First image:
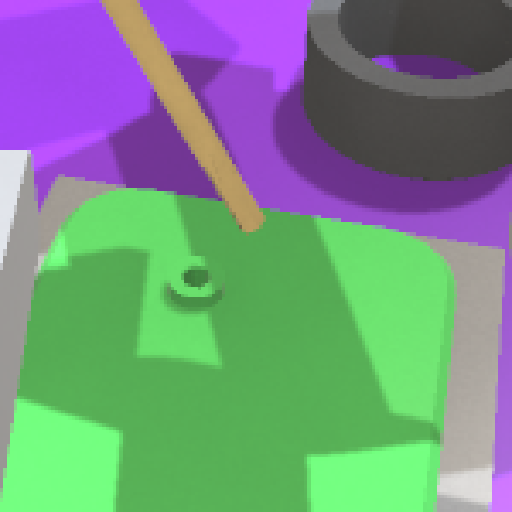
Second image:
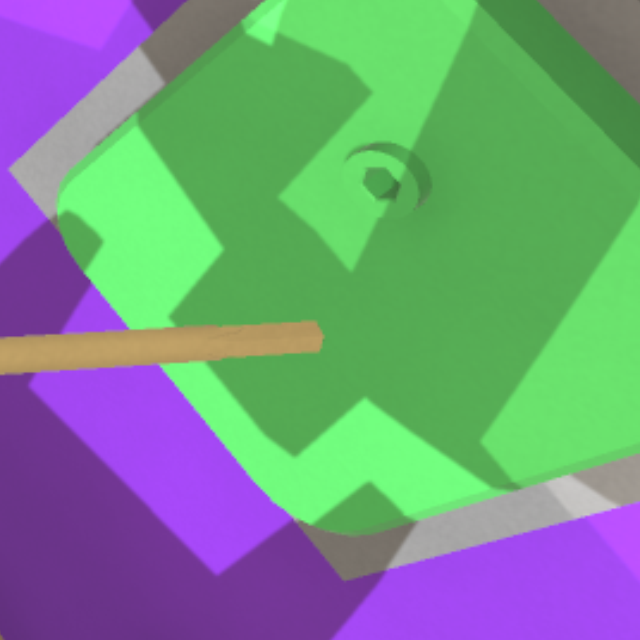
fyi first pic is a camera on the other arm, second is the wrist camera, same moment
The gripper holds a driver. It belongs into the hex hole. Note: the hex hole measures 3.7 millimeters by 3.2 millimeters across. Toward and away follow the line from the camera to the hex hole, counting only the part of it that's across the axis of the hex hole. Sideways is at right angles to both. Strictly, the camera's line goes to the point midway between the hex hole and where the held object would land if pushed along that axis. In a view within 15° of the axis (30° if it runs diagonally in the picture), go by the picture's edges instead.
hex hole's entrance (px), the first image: [196, 276]
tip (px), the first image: [253, 224]
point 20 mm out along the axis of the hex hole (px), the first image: [197, 148]
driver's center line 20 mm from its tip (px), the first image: [172, 89]
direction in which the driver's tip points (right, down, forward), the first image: [0.44, 0.79, 0.43]
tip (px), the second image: [313, 336]
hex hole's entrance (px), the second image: [379, 185]
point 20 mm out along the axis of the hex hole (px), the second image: [245, 281]
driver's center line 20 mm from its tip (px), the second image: [114, 348]
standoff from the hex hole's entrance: 14 mm
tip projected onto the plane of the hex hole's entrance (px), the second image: [403, 267]
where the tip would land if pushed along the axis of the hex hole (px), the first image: [249, 312]

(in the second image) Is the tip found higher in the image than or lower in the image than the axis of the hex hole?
lower

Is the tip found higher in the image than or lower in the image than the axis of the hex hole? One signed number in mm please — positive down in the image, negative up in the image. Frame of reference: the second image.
7

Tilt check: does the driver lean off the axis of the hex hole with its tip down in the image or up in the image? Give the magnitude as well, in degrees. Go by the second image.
27.4° down

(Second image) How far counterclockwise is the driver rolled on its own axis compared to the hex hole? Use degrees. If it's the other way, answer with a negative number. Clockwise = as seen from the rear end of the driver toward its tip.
13.0

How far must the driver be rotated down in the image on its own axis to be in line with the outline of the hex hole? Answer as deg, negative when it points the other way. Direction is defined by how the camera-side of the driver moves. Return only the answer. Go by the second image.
13.0

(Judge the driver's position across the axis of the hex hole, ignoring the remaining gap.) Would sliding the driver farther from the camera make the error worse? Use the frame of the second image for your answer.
Yes

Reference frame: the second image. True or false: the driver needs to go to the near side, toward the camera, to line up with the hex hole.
True
